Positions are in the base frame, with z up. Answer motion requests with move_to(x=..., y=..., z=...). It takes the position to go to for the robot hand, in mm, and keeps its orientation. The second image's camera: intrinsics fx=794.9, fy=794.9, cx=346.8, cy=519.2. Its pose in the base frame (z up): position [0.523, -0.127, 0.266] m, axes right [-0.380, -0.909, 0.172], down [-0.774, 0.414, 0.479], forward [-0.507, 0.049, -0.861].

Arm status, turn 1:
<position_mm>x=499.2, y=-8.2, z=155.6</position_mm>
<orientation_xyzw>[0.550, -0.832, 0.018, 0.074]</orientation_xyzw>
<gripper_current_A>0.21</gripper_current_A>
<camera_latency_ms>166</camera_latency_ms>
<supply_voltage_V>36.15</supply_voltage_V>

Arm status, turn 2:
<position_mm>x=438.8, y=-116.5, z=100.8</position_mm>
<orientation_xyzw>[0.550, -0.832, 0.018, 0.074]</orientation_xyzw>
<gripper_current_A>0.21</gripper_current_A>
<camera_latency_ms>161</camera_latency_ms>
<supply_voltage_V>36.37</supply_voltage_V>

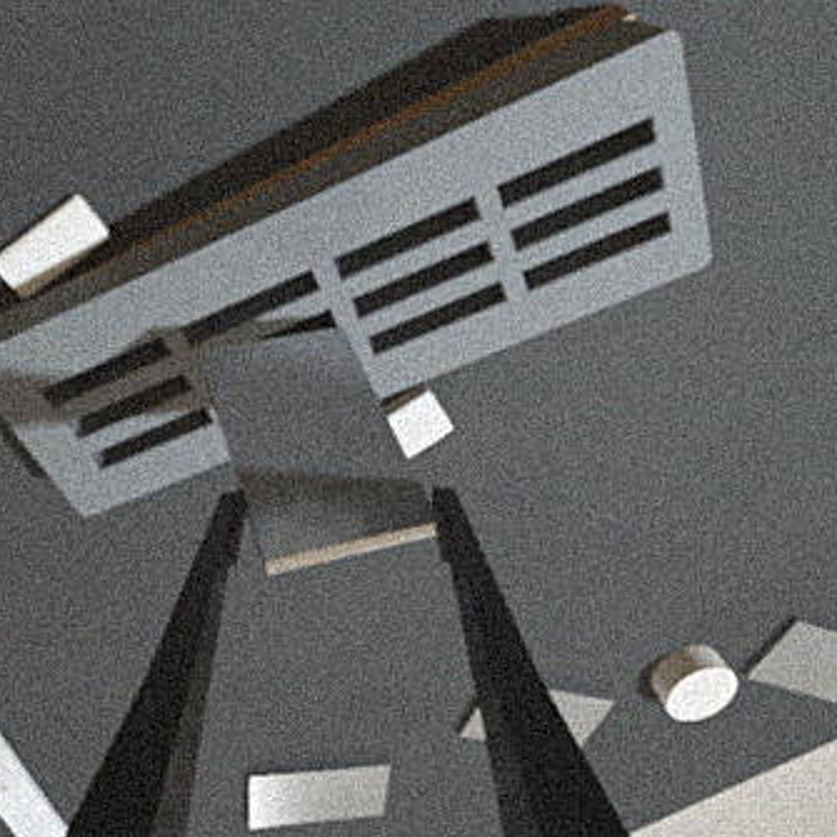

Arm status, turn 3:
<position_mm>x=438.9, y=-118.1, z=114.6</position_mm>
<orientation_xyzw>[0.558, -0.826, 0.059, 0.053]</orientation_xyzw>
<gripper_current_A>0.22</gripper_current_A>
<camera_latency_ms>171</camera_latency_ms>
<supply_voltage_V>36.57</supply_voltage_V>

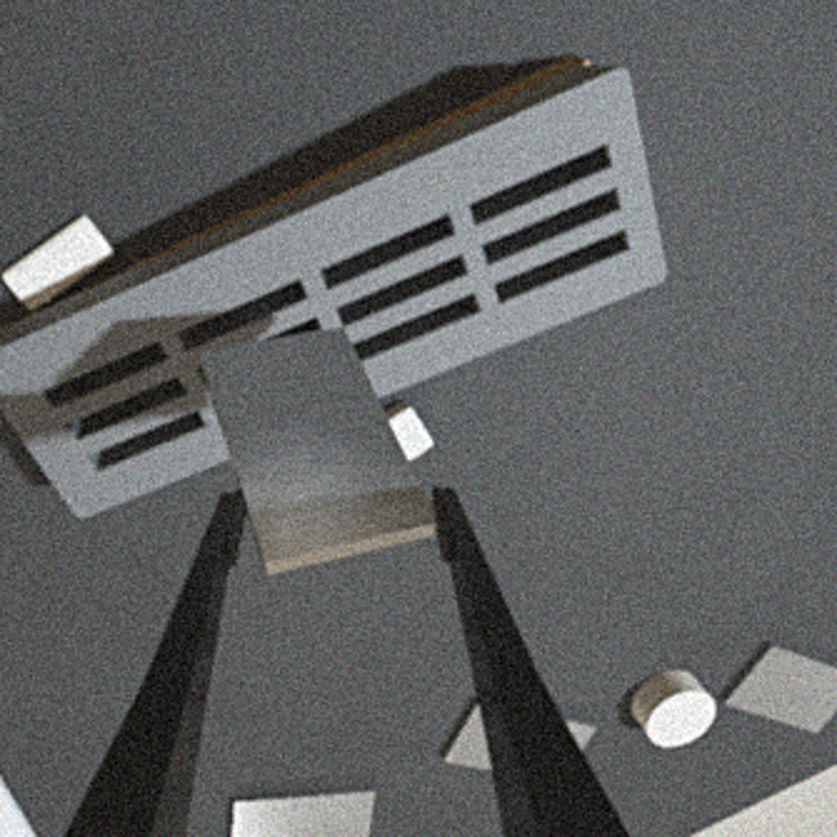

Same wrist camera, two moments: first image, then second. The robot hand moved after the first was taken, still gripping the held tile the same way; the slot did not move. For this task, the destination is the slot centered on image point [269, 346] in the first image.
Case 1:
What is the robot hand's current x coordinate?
438.9 mm
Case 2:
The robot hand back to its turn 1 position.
move_to(x=499.2, y=-8.2, z=155.6)
